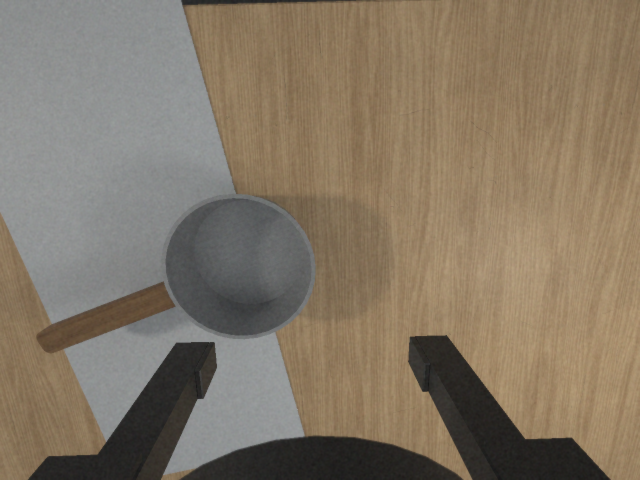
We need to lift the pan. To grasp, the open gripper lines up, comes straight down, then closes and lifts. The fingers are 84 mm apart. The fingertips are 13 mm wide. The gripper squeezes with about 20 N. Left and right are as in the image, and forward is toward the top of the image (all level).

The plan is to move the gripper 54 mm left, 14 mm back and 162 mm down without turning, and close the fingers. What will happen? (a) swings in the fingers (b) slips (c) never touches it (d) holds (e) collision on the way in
e

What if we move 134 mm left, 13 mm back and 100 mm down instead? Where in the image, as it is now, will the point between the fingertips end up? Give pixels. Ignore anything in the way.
(123, 293)

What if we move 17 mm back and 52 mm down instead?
(312, 327)

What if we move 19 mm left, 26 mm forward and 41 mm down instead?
(276, 265)

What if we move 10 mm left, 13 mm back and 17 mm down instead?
(291, 357)
